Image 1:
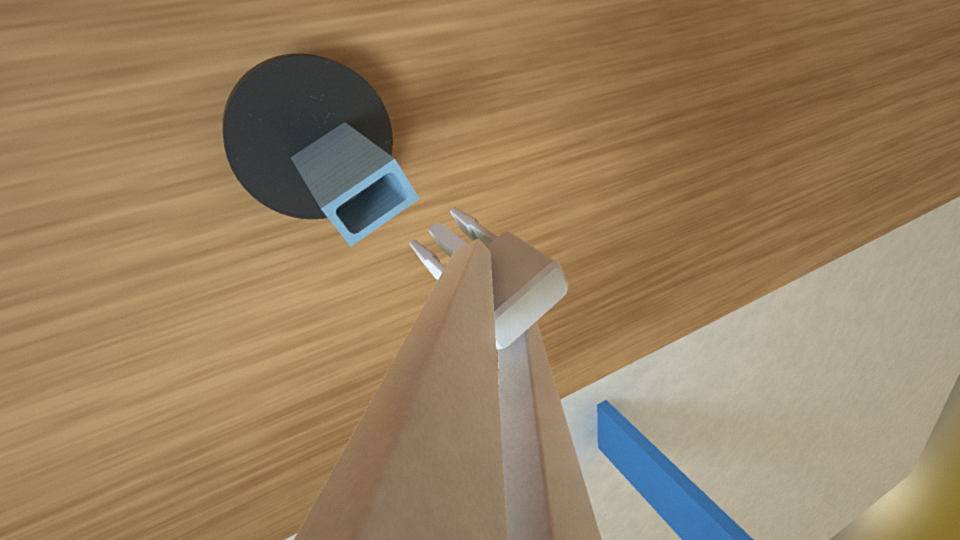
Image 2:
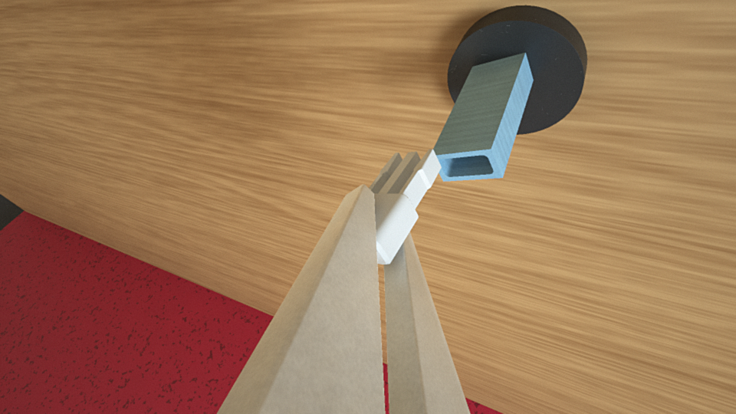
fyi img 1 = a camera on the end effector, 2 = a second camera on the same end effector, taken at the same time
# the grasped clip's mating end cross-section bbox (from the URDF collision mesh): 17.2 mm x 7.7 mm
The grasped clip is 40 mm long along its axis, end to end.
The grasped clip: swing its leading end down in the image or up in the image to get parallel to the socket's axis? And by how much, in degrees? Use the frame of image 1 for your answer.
down, 2.8 degrees
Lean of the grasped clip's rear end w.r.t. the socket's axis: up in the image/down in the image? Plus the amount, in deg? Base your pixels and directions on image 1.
down, 2.8 degrees
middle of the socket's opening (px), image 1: [372, 203]
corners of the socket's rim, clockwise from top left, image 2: [437, 159], [486, 154], [494, 173], [446, 177]
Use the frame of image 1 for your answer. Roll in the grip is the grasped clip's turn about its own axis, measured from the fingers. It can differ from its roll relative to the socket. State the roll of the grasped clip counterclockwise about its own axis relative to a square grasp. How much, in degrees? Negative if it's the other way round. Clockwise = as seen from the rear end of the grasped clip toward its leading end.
-6.8
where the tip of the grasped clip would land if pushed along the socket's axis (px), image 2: [427, 140]
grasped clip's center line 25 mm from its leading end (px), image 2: [381, 212]
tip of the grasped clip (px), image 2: [417, 160]
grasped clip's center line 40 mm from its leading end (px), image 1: [529, 307]
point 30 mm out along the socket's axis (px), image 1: [409, 244]
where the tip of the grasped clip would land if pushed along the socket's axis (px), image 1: [425, 222]
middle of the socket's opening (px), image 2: [465, 166]
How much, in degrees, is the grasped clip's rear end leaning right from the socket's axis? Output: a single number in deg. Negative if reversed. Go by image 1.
5.6
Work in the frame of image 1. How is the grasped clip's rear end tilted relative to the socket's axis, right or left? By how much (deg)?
right, 5.6 degrees
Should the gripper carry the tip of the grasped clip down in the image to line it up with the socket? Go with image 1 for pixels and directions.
no
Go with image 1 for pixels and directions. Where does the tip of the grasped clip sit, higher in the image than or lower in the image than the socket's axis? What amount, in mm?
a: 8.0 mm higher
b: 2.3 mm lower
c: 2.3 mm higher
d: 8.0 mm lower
d
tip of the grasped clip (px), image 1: [438, 234]
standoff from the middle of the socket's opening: 9.9 mm
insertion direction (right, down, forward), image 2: [0.41, -0.74, 0.53]
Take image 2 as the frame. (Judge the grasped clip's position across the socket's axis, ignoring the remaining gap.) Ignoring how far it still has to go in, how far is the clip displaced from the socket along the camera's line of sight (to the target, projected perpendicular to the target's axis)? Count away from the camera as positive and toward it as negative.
-4.9 mm
